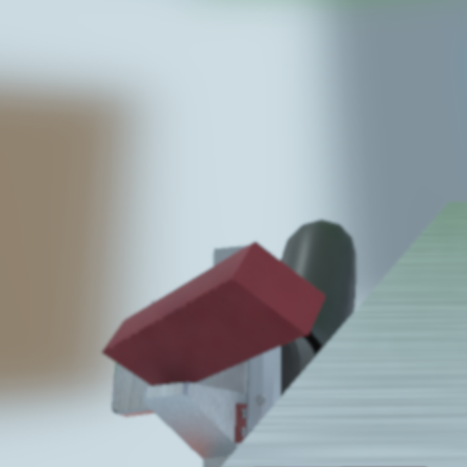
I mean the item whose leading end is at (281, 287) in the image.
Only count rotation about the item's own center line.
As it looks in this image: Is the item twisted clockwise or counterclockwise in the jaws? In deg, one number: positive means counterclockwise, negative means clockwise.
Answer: -32
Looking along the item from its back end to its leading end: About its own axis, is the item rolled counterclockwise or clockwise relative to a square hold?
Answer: Counterclockwise
